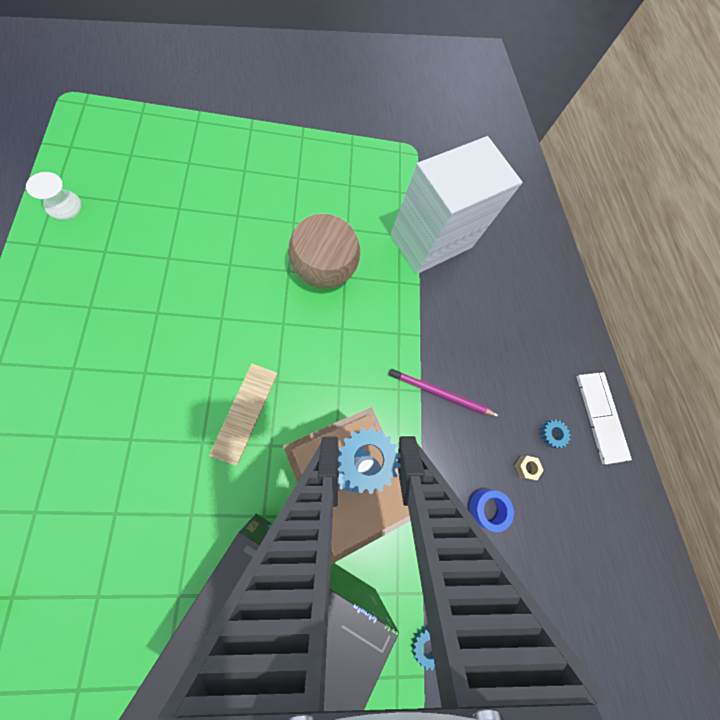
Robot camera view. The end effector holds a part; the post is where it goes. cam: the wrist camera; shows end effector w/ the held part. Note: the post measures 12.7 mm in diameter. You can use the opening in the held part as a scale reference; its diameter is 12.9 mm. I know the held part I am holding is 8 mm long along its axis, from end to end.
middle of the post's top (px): (368, 470)
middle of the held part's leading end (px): (368, 459)
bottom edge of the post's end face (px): (368, 481)
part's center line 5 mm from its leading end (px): (368, 459)
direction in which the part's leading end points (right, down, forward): [-0.03, 0.27, 0.96]
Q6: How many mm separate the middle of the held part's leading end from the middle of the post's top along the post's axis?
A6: Unclear from nearly end-on: probably 0 to 15 mm. A side view would help.
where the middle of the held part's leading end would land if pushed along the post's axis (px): (366, 459)
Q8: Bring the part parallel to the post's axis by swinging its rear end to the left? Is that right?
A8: no
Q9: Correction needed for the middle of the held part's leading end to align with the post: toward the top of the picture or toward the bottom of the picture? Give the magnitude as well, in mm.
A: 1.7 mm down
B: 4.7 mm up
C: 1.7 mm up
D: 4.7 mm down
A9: D
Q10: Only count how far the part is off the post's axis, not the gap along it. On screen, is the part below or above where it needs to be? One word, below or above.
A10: above
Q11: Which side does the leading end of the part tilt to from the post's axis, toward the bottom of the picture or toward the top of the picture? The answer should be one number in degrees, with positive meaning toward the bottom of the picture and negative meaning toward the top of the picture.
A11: 0
